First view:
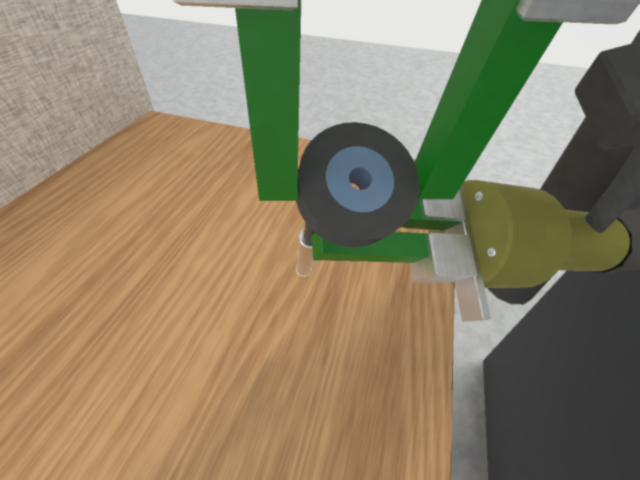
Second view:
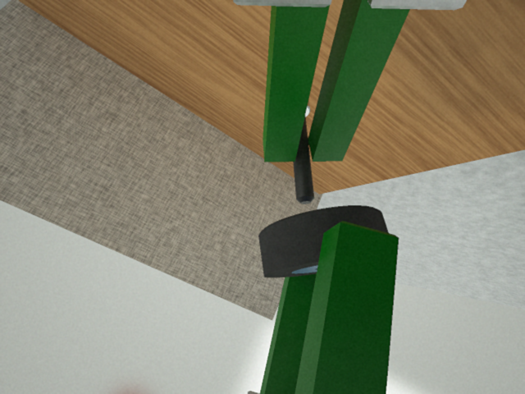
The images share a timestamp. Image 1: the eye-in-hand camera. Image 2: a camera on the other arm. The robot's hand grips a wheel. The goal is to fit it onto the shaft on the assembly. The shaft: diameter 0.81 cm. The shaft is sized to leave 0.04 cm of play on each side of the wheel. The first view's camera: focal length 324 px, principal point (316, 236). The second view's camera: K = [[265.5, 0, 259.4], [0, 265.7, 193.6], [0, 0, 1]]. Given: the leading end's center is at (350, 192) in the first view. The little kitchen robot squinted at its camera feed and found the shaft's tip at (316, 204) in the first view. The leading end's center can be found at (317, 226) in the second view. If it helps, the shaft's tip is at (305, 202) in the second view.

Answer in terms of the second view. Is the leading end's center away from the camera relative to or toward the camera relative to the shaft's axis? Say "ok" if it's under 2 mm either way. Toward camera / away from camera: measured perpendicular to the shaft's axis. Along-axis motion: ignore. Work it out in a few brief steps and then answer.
The second view: leading end at (317, 226), shaft at (305, 202)
The first view: leading end at (350, 192), shaft at (316, 204)
Let g be the gap along the axis, d the offset away from the second view's camera, and s the offset to the right in the second view
s ≈ 3.9 mm
In the second view it looks 9.4 mm out along the axis: 0.96 g + 0.28 d = 9.4
In the first view it looks 12.5 mm across the axis (right is positive): -0.88 d + 0.48 s = 12.5
Solving: g = 13.3 mm, d = -12.1 mm
Answer: toward
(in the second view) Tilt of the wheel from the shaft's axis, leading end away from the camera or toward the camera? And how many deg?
away, 2°
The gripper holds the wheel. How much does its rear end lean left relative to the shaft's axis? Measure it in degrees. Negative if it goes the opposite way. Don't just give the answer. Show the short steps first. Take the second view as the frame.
Leading end at (317, 226)
10 mm back along its center line: (323, 252)
If it were straight, that would be at (320, 253)
The difference has a component of 3.0 px right
At about 2.78 px/mm, that's 3.0 / 2.78 = 1.1 mm
Its rear end leans asin(1.1 / 10) = 6° that way, so its leading end points left
Answer: -6
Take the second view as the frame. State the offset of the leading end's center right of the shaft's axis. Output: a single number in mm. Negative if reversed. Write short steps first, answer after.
Leading end at (317, 226), shaft at (305, 202)
Gap along the axis ≈ 13.4 mm
Pushed straight on, it lands at (314, 193)
Its miss has a component of 9.6 px right
Scale that way ≈ 2.42 px/mm
Offset = 9.6 / 2.42 = 4.0 mm
Answer: 4.0
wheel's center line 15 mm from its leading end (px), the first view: (360, 178)
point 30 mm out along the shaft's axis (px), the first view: (323, 171)
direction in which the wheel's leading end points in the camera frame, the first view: [-0.15, 0.22, 0.97]
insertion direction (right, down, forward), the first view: [-0.08, 0.31, 0.95]
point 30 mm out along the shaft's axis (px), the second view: (312, 273)
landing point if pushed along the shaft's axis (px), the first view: (344, 205)
